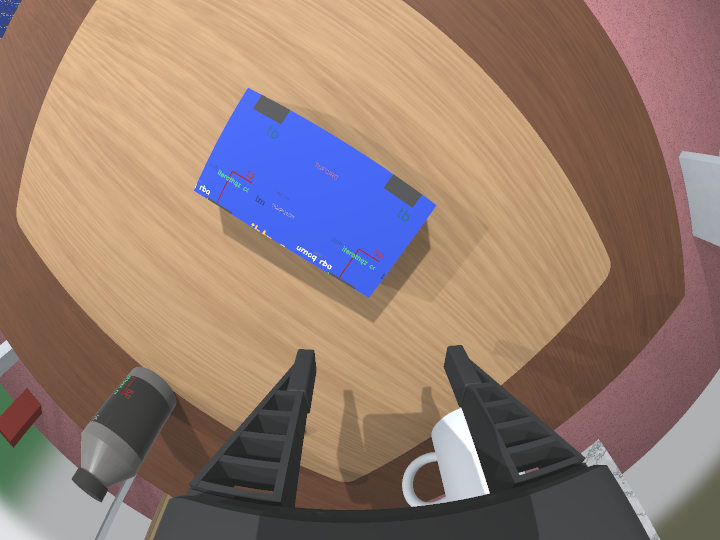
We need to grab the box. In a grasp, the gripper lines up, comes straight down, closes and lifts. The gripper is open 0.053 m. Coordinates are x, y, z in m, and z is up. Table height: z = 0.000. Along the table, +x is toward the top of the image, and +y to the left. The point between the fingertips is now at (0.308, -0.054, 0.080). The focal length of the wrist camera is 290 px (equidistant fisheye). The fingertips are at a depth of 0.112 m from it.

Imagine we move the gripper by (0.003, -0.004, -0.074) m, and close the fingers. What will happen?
It slips out as the fingers close.
